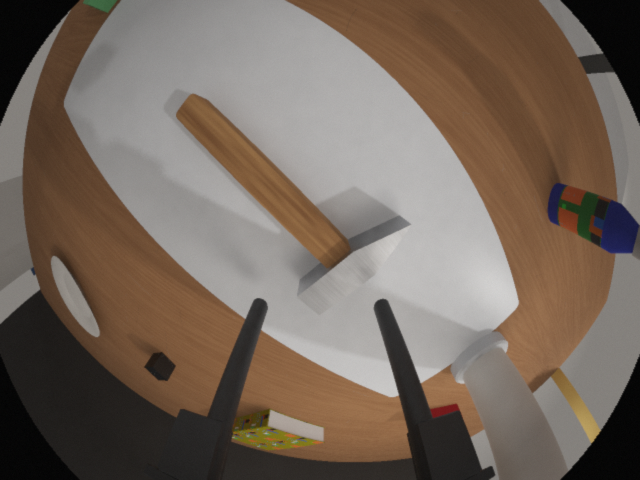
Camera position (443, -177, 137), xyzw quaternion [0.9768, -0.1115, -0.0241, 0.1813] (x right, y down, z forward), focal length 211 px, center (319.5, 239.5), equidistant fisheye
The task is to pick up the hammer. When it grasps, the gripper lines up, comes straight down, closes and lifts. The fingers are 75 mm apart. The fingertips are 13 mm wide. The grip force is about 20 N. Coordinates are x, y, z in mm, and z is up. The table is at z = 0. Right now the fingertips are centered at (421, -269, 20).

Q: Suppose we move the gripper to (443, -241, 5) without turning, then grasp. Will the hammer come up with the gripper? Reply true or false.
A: true

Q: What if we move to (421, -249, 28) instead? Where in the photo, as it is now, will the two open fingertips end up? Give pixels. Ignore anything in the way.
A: (255, 288) and (373, 289)

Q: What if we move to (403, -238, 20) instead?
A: (230, 271) and (341, 274)

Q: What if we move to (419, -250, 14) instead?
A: (258, 278) and (366, 280)

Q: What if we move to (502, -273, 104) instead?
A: (426, 398) and (534, 355)

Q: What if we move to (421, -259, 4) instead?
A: (268, 281) and (367, 281)
